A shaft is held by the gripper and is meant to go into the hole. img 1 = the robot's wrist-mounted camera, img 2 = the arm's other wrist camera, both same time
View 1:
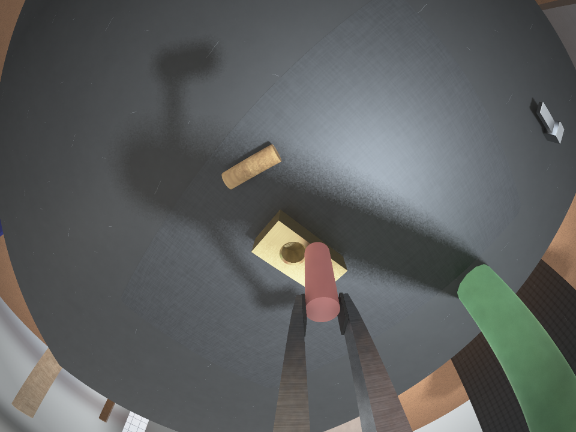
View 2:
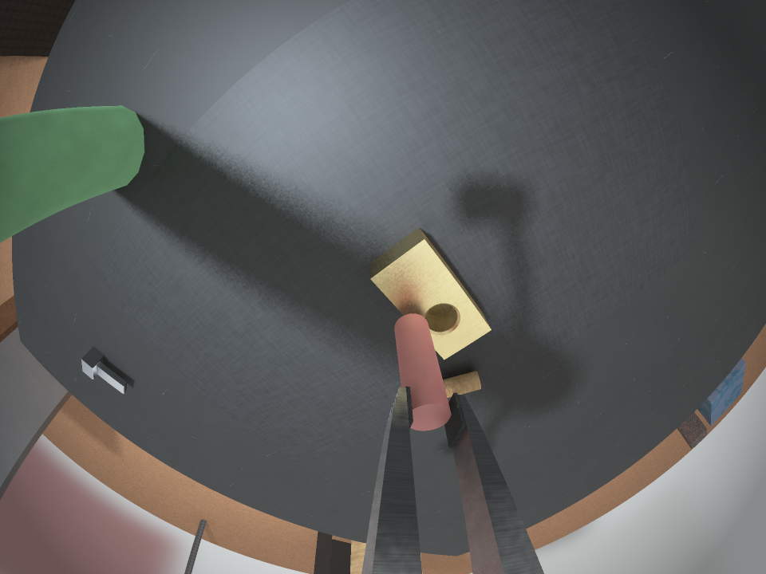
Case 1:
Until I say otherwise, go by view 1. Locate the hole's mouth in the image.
[293, 253]
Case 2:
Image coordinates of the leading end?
[317, 253]
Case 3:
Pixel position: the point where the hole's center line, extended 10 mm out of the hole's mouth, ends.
[293, 259]
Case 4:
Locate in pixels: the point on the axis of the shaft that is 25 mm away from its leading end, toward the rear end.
[318, 268]
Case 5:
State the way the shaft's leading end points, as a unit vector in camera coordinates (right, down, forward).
[0.06, -0.35, 0.93]
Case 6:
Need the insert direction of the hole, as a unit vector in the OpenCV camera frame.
[0.02, -0.40, 0.92]
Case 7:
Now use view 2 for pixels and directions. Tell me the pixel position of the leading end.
[411, 327]
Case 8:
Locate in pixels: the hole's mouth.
[441, 319]
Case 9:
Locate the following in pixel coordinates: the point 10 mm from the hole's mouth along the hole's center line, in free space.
[444, 327]
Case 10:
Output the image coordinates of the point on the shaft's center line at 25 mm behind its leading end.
[416, 352]
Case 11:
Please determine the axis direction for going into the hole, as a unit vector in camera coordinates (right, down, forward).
[-0.02, -0.45, 0.89]
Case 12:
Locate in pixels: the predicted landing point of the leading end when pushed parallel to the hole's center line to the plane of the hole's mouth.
[410, 321]
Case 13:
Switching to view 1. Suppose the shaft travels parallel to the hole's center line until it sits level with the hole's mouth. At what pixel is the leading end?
[316, 248]
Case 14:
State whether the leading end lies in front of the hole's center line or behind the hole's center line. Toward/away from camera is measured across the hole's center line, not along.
in front
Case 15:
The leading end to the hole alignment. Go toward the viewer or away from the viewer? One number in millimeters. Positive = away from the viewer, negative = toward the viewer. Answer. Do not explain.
4
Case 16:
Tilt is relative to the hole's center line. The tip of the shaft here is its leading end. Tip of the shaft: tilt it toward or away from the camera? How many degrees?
Toward, 3°
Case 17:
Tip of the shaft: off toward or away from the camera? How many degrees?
Away, 3°
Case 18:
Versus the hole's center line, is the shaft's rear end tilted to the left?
yes
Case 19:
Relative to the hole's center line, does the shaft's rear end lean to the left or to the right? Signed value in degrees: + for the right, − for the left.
-2
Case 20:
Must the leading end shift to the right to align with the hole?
no
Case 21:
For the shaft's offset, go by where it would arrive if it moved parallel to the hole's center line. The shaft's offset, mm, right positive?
22 mm
